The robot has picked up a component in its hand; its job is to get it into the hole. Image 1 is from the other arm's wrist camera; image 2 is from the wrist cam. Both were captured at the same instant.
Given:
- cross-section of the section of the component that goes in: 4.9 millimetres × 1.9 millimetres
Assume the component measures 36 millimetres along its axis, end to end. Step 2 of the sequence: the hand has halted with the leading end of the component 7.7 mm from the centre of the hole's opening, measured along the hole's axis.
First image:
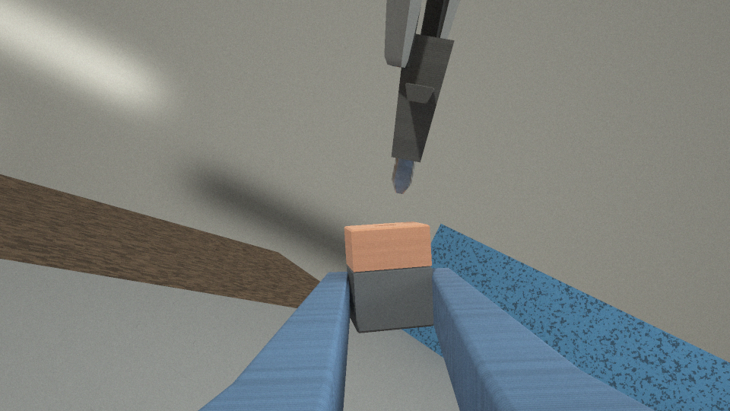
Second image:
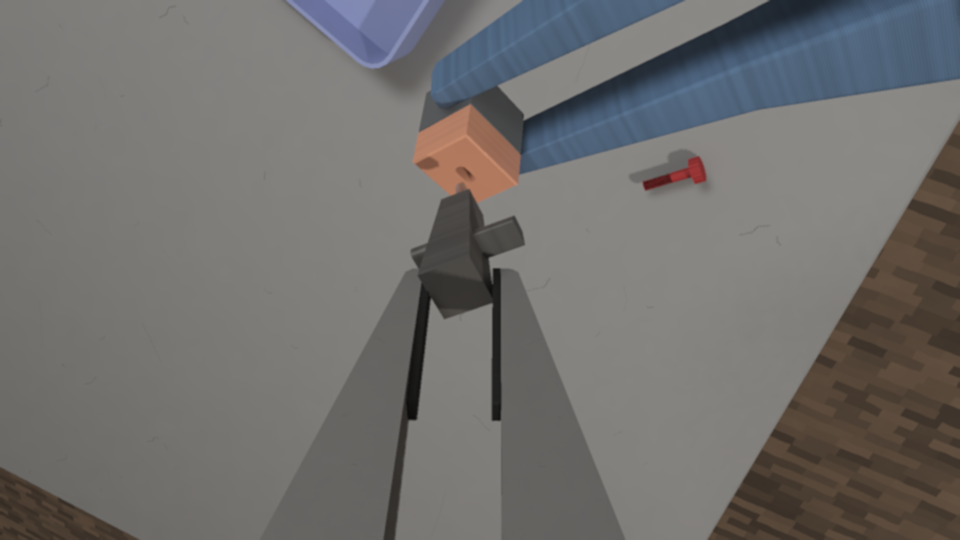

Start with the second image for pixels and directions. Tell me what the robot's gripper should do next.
Swing the component's tail end 18° away from the viewer, pivoting on its tip. Twist it 13° anticlockwise, as seen from its tail end. Shift the component 4.8 mm away from the viewer. Then push it straight in.
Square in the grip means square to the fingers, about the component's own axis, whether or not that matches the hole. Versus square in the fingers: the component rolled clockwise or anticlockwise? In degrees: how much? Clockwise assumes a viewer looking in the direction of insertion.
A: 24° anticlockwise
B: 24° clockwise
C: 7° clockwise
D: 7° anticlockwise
A
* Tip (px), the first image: (399, 193)
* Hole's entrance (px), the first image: (384, 225)
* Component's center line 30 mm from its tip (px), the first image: (424, 65)
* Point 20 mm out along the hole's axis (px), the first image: (380, 143)
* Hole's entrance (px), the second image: (465, 174)
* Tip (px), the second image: (463, 185)
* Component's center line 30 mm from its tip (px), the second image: (457, 268)
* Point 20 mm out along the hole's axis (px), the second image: (455, 244)
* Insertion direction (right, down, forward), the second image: [0.09, -0.80, 0.60]
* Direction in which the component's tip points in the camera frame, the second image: [0.02, -0.58, 0.81]
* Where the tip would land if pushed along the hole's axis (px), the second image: (467, 159)
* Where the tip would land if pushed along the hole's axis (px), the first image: (401, 225)
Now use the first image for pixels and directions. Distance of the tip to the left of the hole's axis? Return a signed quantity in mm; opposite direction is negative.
-4.0
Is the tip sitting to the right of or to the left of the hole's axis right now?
Right
